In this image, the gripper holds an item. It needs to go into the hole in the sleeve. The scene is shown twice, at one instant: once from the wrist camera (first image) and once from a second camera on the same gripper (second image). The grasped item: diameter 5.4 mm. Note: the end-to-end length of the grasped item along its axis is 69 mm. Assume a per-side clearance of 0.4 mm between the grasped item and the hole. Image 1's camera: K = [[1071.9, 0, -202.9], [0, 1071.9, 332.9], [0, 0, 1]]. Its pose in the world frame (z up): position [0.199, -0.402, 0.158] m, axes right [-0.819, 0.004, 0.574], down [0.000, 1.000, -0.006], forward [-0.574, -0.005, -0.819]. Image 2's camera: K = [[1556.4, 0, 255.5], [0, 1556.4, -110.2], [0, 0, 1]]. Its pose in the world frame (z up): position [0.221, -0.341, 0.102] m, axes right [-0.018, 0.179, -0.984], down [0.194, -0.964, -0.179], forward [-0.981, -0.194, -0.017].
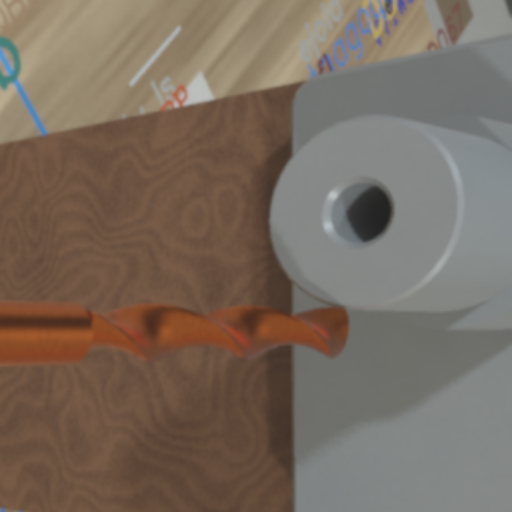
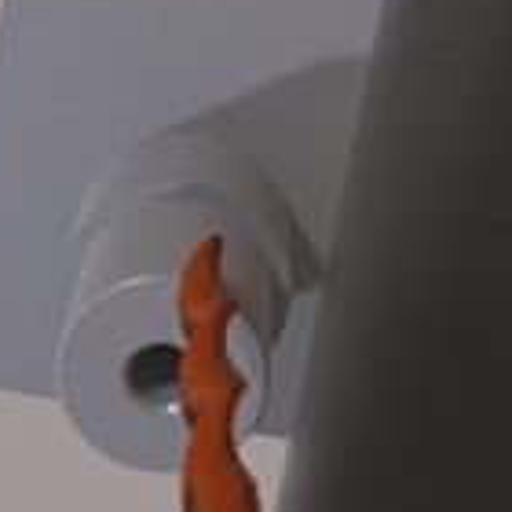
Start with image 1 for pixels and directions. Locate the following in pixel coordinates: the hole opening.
(357,212)
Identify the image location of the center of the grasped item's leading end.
(337,332)
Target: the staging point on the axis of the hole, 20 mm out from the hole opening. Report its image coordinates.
(245,198)
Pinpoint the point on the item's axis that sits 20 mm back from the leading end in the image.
(210,332)
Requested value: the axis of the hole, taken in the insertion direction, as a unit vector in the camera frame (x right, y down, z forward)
[0.82, 0.00, 0.57]
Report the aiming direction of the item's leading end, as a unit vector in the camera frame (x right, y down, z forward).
[0.86, 0.00, 0.51]
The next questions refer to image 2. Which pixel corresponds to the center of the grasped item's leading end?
(206,259)
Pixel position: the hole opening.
(162,377)
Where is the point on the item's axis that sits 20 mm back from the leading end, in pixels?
(213,371)
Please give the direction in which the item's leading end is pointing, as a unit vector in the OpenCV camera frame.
[-0.06, -0.21, 0.98]
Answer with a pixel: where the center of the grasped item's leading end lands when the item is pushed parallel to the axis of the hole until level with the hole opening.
(207,258)
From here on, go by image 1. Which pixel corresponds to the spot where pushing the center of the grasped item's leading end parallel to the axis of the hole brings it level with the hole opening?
(338,332)
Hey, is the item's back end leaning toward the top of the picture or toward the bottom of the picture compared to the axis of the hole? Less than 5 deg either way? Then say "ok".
ok
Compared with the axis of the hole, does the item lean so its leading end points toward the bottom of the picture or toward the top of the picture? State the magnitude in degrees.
1 deg up
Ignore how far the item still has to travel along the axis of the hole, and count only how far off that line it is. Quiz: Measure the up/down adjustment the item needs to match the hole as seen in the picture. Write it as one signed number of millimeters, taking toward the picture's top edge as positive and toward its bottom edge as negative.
+13 mm
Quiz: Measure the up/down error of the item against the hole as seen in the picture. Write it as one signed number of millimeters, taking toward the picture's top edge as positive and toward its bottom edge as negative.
-13 mm
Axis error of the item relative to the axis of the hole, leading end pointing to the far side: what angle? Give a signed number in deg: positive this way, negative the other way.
-4
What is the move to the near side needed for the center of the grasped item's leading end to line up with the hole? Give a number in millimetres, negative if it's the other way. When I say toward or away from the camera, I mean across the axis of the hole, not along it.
1
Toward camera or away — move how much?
1 mm toward the camera.
